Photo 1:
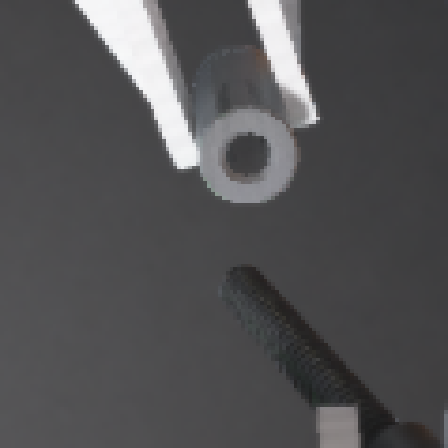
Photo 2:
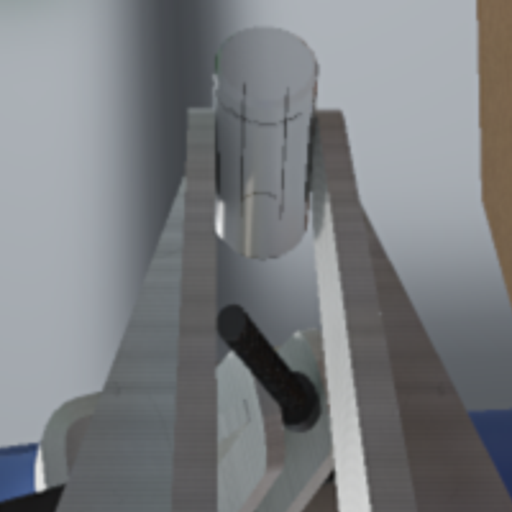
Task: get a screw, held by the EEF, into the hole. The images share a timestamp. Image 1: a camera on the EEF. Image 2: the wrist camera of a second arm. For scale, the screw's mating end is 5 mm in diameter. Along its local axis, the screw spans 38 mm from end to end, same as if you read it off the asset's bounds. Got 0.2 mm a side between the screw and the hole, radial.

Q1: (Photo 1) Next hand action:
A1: Swing the screw's back end 20° left and 7° to the near side, pivoting on its tip. Shift the screw 2.9 mm right and 3.5 mm to the near side. Then guide it straight in.
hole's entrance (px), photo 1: (248, 156)
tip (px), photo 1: (239, 285)
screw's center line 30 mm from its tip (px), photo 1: (378, 441)
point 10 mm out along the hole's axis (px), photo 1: (253, 186)
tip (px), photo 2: (231, 321)
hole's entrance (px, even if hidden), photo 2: (260, 216)
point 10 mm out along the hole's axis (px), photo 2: (259, 263)
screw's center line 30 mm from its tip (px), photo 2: (286, 390)
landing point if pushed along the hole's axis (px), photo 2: (233, 196)
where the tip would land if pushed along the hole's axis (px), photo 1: (228, 187)
